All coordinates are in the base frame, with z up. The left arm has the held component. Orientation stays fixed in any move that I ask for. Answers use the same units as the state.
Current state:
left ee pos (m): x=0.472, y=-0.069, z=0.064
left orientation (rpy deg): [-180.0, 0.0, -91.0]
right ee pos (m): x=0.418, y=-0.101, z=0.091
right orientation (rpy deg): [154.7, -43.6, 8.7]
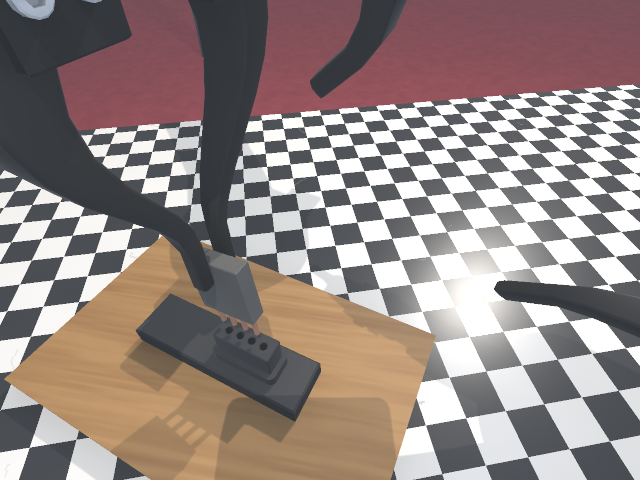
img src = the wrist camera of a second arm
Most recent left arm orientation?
[-180.0, 0.0, -91.0]

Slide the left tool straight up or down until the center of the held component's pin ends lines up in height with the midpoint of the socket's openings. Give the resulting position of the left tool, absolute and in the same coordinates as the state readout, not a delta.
x=0.472, y=-0.069, z=0.060

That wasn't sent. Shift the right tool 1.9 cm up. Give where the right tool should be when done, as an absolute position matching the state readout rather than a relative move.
x=0.418, y=-0.101, z=0.110
